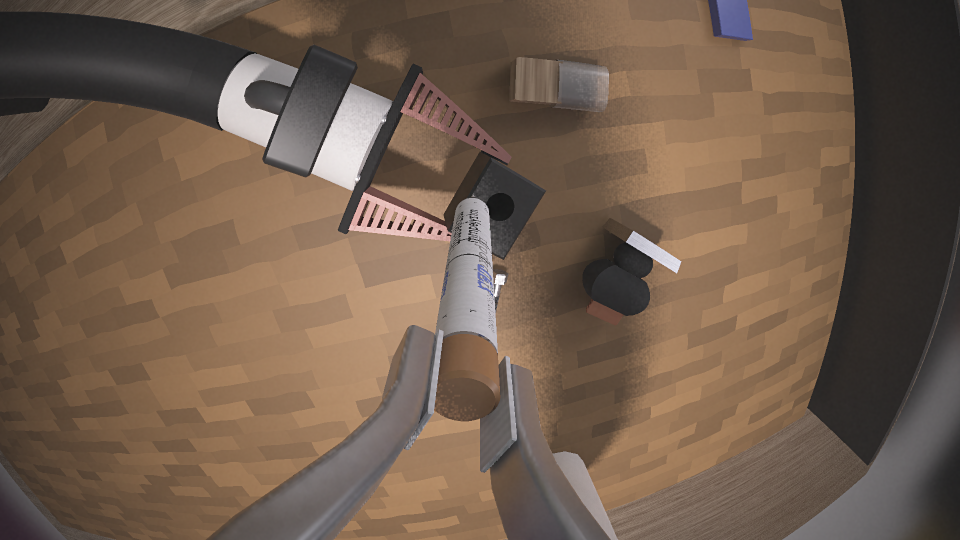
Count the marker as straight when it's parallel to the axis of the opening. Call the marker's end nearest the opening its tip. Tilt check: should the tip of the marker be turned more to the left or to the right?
left
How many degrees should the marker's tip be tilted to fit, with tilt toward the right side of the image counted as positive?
-9°
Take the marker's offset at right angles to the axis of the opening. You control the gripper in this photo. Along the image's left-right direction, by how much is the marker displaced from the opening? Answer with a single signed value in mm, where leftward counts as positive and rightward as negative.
+15.7 mm
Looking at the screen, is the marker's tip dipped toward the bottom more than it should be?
No
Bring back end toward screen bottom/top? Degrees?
Toward screen top, 6°
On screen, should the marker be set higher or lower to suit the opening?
lower
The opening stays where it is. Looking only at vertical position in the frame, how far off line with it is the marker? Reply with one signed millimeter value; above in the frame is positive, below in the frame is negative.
+7.9 mm
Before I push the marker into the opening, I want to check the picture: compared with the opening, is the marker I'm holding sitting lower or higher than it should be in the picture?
higher
